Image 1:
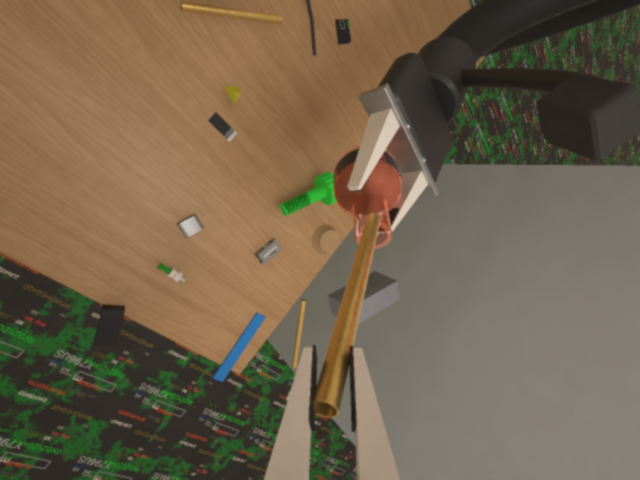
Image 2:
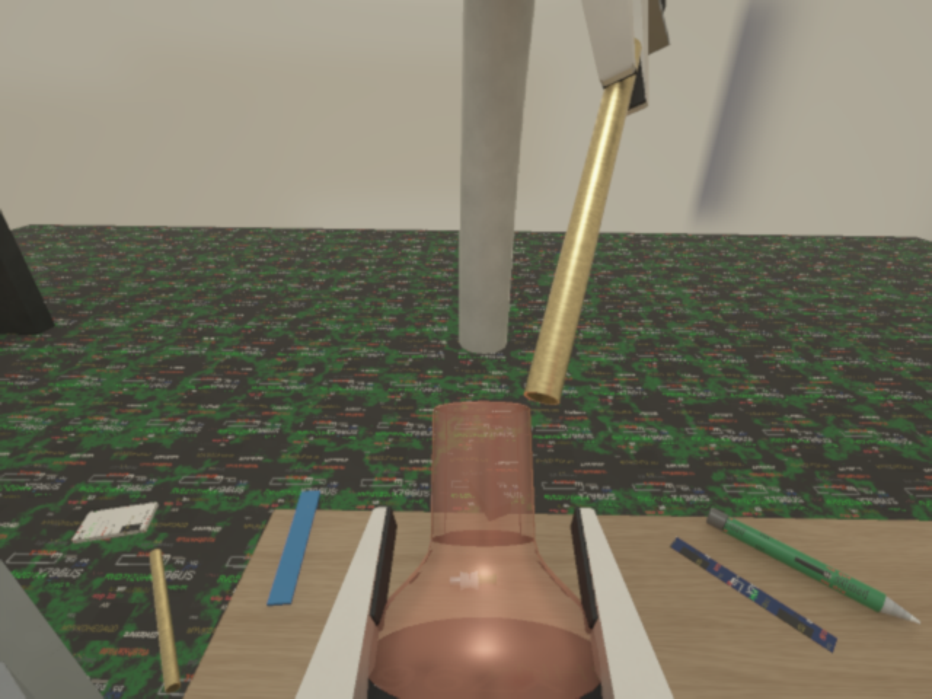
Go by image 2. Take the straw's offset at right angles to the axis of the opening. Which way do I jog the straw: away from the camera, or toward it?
away
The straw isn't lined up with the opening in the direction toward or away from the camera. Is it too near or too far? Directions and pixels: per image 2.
Too near
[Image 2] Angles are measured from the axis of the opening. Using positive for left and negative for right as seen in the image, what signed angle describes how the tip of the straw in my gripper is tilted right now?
16°
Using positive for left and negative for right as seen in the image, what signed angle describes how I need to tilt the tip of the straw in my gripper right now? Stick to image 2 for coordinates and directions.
-16°
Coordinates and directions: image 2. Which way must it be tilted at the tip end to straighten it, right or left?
right
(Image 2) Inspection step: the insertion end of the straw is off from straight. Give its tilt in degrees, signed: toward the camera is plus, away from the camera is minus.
6°
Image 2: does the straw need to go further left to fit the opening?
yes
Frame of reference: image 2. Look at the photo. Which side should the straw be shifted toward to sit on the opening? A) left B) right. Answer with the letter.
A
